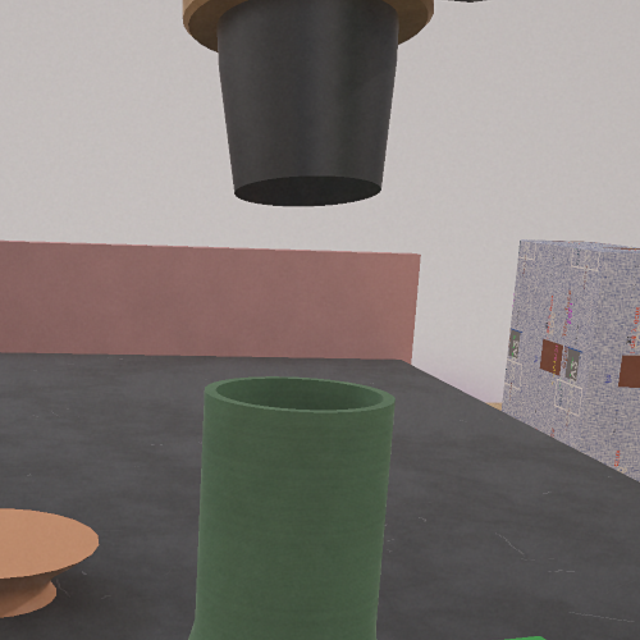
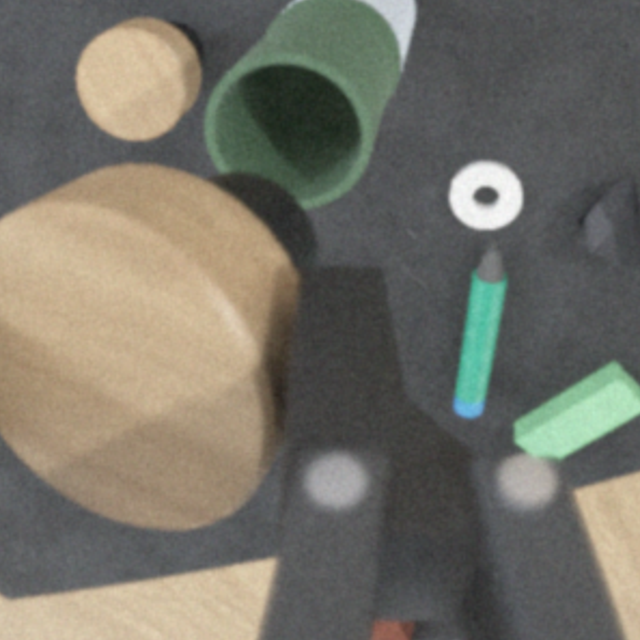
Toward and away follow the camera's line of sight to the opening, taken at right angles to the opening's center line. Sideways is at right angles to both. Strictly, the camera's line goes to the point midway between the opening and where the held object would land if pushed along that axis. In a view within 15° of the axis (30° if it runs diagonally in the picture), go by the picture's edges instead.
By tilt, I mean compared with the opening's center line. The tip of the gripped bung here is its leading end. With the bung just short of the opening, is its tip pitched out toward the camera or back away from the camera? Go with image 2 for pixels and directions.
Back away from the camera
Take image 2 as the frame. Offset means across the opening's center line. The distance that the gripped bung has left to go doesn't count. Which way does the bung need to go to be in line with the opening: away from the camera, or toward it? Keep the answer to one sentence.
It needs to go toward the camera.
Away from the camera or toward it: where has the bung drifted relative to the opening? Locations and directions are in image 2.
Away from it
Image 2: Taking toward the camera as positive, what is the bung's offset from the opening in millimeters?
-4 mm
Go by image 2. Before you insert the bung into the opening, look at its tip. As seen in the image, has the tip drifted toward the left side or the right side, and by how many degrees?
The right side, 11 degrees
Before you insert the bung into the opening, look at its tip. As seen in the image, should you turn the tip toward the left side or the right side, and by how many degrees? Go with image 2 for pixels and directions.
The left side, 11 degrees
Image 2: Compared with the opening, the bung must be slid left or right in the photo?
Left
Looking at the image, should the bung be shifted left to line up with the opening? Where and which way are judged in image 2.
Yes
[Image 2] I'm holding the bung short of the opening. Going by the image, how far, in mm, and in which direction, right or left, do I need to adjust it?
3 mm, left
